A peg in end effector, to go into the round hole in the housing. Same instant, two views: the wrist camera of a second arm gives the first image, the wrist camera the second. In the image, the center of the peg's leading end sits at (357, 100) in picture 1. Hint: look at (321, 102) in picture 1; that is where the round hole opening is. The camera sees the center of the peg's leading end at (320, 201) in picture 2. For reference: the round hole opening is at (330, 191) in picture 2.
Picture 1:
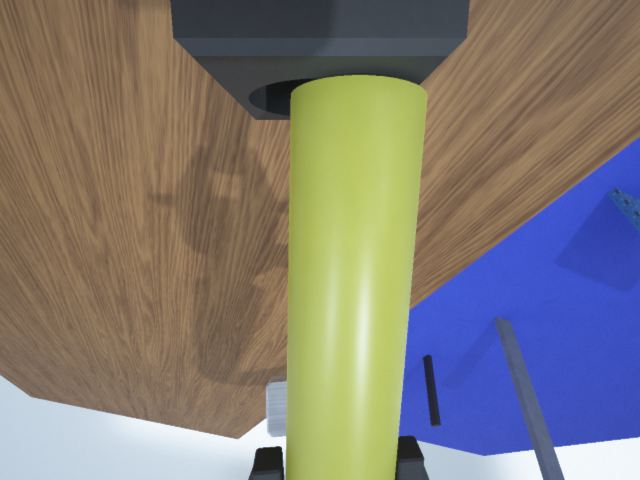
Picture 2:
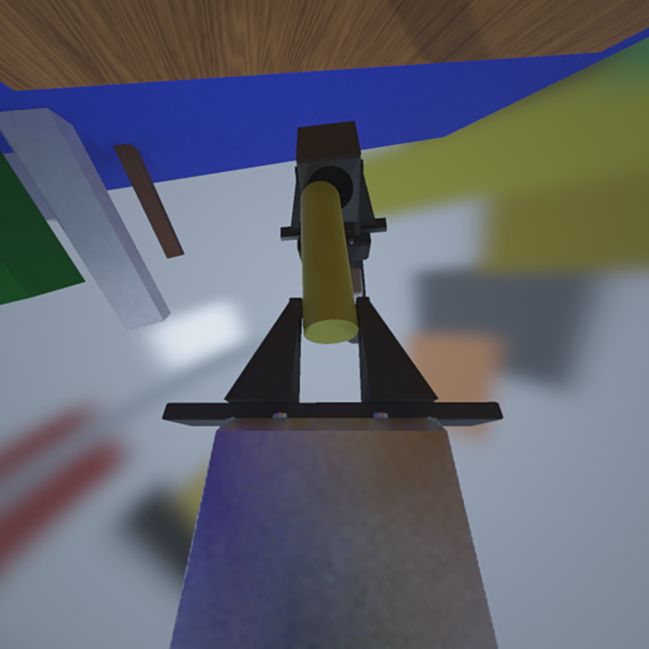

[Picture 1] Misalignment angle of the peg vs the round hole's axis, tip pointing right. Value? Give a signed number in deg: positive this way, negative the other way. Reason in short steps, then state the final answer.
Tip at (357, 100)
50 mm back along its center line: (345, 334)
If it were straight, that would be at (352, 332)
The difference has a component of 6.7 px left
At about 4.39 px/mm, that's 6.7 / 4.39 = 1.5 mm
Its tail end leans asin(1.5 / 50) = 2° that way, so its tip points right
Answer: +2
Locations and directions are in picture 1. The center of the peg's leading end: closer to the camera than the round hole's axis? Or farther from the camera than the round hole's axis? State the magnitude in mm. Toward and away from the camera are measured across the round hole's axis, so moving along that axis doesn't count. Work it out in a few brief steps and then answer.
Picture 1: tip at (357, 100), round hole at (321, 102)
Picture 2: tip at (320, 201), round hole at (330, 191)
Let g be the gap along the axis, d the offset away from picture 1's camera, and s the offset to the right in picture 1
s ≈ 7.4 mm
In picture 1 it looks -0.5 mm out along the axis: 0.97 g + 0.24 d - 0.01 s = -0.5
In picture 2 it looks 5.2 mm out along the axis: 0.52 g - 0.85 d + 0.05 s = 5.2
Solving: g = 0.8 mm, d = -5.2 mm
Answer: 5.2 mm closer
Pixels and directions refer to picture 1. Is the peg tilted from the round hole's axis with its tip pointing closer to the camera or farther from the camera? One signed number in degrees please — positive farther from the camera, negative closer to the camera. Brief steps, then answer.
Tip at (357, 100)
50 mm back along its center line: (345, 334)
If it were straight, that would be at (352, 332)
The difference has a component of 2.3 px closer to the camera
At about 2.16 px/mm, that's 2.3 / 2.16 = 1.1 mm
Its tail end leans asin(1.1 / 50) = 1° that way, so its tip points farther from the camera
Answer: +1
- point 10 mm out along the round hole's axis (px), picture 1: (321, 150)
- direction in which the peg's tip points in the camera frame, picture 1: [0.03, -0.99, -0.17]
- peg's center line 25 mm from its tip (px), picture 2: (322, 226)
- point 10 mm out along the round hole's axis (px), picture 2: (330, 200)
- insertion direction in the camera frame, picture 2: [-0.03, -0.88, 0.48]
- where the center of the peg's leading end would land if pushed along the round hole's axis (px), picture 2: (320, 200)
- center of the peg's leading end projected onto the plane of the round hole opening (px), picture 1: (357, 95)
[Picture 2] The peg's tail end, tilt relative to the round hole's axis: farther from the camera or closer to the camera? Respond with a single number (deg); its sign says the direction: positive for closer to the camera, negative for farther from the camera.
-1
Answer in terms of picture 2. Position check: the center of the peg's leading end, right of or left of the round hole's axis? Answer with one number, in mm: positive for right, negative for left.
-6.9
